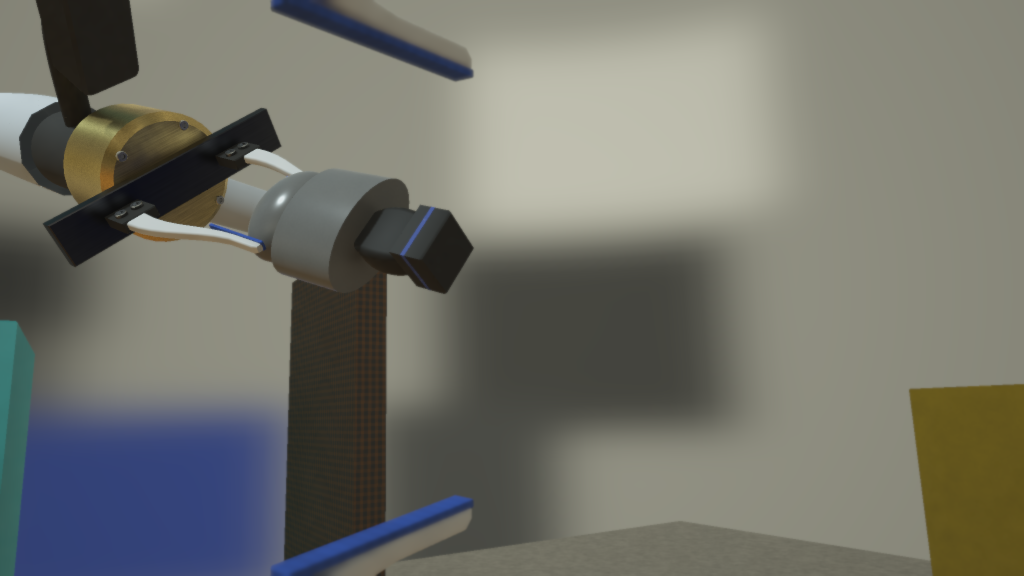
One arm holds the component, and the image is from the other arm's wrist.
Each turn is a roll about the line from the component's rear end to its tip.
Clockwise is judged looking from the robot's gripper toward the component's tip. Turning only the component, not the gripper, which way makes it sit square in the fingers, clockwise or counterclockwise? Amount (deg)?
Counterclockwise, 19 deg
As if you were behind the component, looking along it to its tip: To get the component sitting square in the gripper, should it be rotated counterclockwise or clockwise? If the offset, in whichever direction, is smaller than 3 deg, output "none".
Counterclockwise
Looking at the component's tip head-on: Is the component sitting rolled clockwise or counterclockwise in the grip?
Counterclockwise
